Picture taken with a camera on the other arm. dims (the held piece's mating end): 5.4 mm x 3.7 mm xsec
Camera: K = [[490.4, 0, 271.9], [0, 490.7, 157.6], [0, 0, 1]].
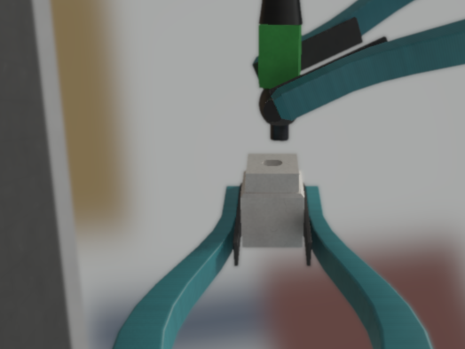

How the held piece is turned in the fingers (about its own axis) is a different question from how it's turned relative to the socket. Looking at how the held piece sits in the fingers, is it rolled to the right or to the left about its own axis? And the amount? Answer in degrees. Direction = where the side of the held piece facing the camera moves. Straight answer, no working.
22 deg left

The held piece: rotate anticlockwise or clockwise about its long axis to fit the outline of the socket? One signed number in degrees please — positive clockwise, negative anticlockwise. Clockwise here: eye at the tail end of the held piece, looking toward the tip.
-8

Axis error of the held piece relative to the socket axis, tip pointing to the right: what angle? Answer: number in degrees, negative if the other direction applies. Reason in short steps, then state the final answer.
Tip at (279, 139)
30 mm back along its center line: (280, 25)
If it were straight, that would be at (280, 27)
The difference has a component of 0.5 px to the right
At about 4.02 px/mm, that's 0.5 / 4.02 = 0.1 mm
Its tail end leans asin(0.1 / 30) = 0° that way
Final answer: 0

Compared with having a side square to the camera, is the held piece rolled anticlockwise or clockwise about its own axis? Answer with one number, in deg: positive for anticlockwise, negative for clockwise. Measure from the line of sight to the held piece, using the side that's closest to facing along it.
-7

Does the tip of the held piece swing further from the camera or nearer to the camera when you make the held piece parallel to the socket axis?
further

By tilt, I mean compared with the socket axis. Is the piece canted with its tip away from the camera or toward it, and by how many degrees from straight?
Tip toward the camera, 6°
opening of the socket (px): (272, 162)
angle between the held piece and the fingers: 66 deg
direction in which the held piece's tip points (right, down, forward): [-0.01, 0.94, 0.34]
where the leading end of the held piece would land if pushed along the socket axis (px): (279, 162)
